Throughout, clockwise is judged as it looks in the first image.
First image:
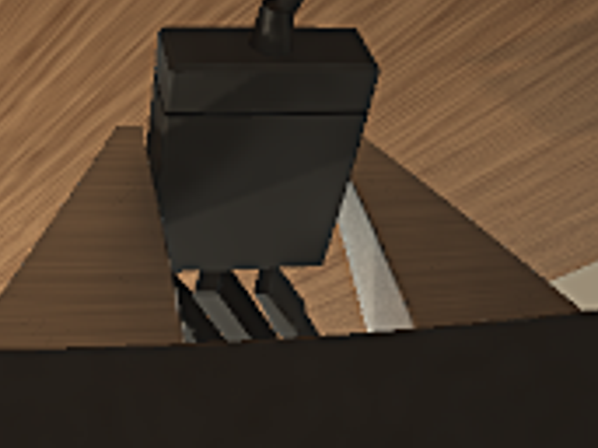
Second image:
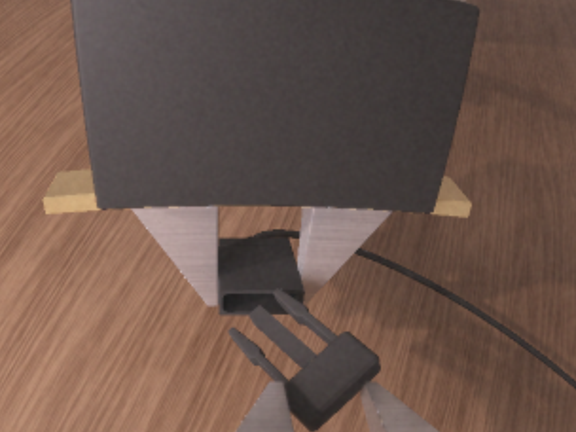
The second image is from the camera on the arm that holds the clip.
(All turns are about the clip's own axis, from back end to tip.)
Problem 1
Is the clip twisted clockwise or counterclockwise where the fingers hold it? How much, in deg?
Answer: 27° clockwise

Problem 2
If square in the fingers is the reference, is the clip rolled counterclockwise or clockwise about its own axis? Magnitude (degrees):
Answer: 27° clockwise
